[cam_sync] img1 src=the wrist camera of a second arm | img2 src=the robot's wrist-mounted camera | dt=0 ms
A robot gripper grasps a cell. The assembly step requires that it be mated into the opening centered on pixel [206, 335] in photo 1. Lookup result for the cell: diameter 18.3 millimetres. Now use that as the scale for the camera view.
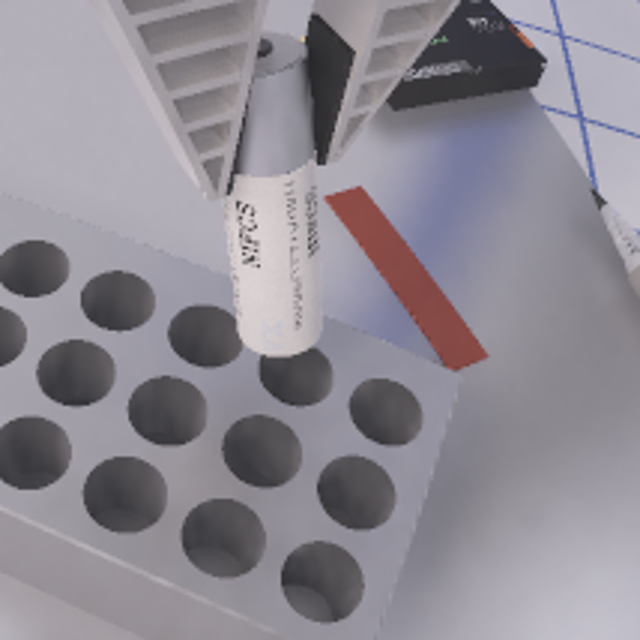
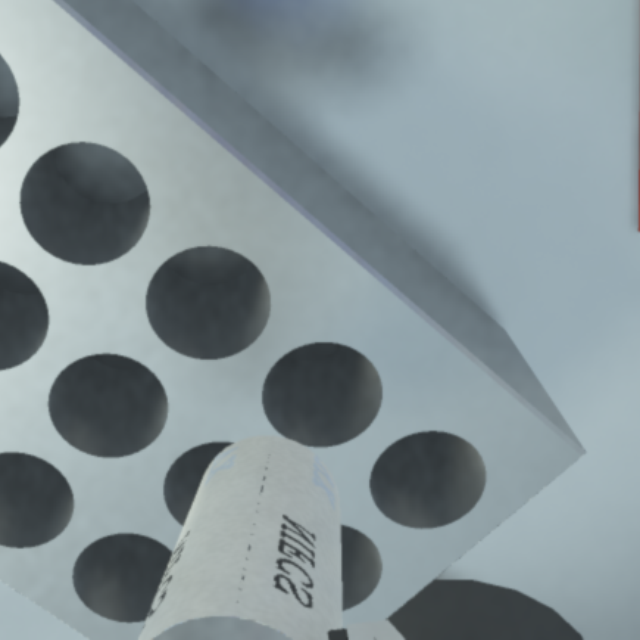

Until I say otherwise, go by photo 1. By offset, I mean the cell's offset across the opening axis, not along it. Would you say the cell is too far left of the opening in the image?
No
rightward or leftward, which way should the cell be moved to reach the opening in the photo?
leftward
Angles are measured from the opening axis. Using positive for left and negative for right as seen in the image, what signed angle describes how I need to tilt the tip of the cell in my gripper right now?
14.9°
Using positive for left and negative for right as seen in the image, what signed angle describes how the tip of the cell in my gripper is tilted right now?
-14.9°
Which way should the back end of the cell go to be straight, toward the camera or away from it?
Toward the camera, by 9.7°.
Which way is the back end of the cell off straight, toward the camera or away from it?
Away from the camera, by 9.7°.
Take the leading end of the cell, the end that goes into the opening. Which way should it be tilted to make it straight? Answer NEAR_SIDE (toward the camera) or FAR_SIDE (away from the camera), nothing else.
FAR_SIDE
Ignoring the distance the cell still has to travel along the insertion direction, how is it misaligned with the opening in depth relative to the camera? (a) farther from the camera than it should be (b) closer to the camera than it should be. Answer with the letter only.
b
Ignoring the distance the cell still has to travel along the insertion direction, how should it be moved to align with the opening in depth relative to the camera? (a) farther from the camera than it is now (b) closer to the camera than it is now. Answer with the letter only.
a
